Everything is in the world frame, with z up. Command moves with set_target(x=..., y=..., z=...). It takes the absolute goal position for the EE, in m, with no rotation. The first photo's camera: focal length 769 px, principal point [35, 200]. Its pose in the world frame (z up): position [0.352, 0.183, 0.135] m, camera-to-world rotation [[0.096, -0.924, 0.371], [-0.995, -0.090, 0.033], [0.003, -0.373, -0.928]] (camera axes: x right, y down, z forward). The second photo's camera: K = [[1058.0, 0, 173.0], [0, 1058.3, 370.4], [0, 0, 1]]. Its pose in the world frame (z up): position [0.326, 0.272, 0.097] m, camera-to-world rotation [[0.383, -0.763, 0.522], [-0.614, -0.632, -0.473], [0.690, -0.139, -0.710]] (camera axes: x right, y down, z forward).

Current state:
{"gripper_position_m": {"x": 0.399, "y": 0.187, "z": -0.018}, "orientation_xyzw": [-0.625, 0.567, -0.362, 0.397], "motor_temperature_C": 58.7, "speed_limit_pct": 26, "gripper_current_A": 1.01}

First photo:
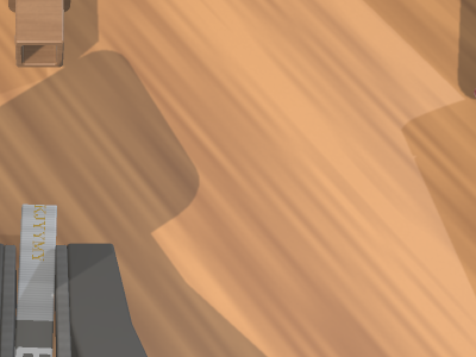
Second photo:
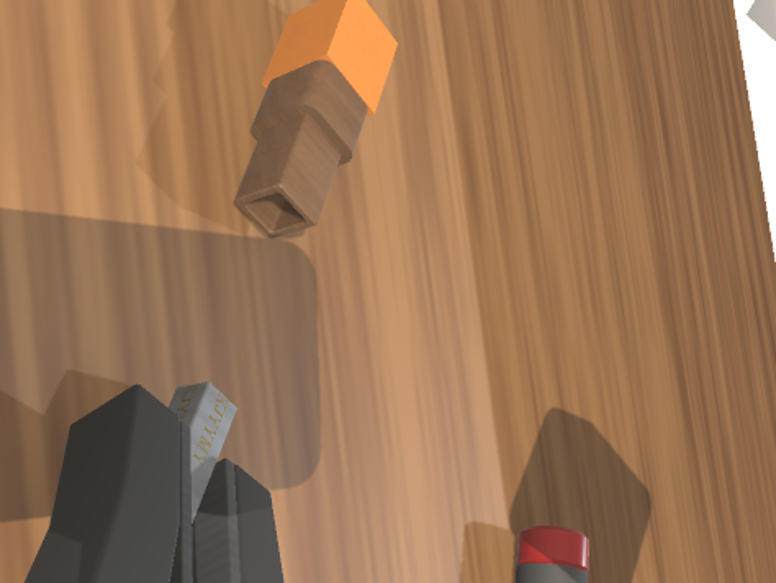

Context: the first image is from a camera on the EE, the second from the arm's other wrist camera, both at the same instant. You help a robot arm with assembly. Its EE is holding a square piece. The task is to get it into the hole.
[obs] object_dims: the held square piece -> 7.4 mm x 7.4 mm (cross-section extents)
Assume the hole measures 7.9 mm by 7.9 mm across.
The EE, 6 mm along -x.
set_target(x=0.393, y=0.187, z=-0.018)
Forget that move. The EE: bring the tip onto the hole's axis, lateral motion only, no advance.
set_target(x=0.399, y=0.187, z=-0.018)
